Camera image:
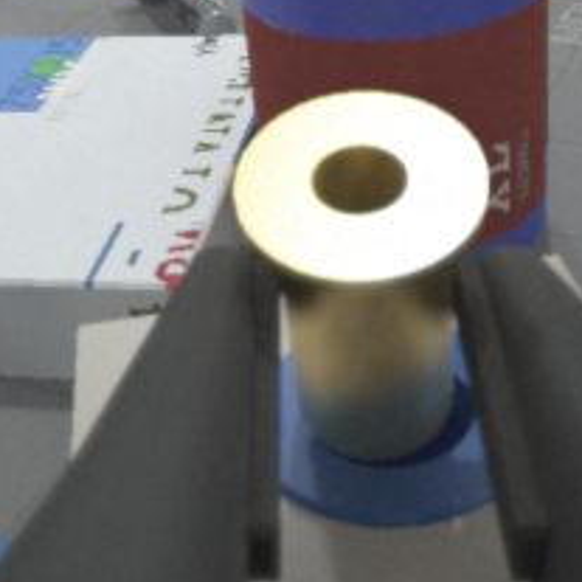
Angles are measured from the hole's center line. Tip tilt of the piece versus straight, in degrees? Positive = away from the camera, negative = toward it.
+17°
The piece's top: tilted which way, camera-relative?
Toward the camera.
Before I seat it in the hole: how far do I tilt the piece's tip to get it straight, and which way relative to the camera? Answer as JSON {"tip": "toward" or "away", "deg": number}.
{"tip": "toward", "deg": 17}
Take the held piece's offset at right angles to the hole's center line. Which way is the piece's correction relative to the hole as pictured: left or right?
Right
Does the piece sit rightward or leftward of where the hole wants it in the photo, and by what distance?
Leftward, 1 mm
